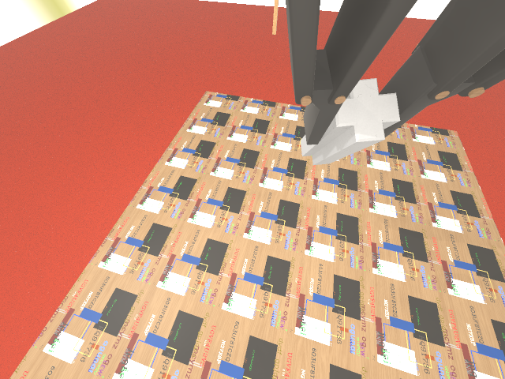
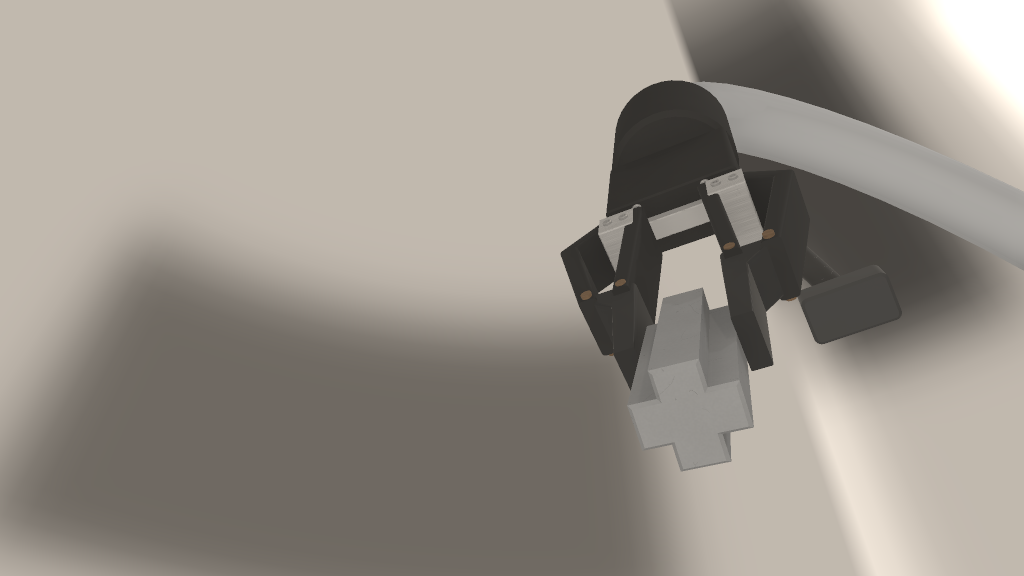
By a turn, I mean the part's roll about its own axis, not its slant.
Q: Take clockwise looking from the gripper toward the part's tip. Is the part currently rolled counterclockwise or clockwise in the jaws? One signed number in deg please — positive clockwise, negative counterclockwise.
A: -3
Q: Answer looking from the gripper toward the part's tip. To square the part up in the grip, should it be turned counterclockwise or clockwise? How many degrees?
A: 3 degrees clockwise
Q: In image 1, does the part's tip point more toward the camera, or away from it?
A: away
